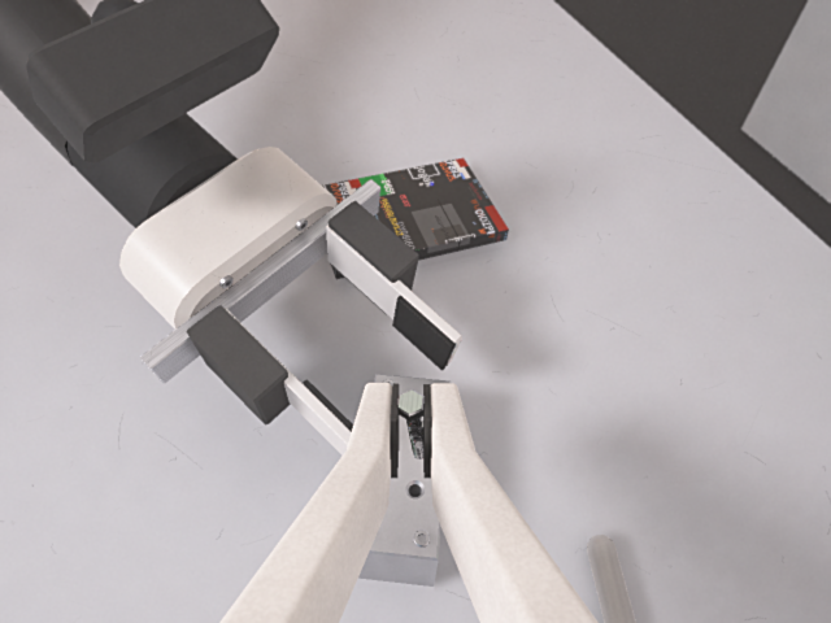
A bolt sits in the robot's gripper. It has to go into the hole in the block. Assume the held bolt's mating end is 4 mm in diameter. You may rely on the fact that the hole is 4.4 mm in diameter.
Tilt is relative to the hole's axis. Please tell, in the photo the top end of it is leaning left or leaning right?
left

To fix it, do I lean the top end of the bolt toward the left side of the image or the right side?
Right side

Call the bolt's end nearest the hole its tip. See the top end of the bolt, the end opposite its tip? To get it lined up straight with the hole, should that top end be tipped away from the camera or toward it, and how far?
Away from the camera, 3 degrees.

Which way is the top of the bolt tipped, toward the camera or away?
toward

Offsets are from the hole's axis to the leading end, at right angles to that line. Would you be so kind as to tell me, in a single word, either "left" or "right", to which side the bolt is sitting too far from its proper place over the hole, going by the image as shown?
right
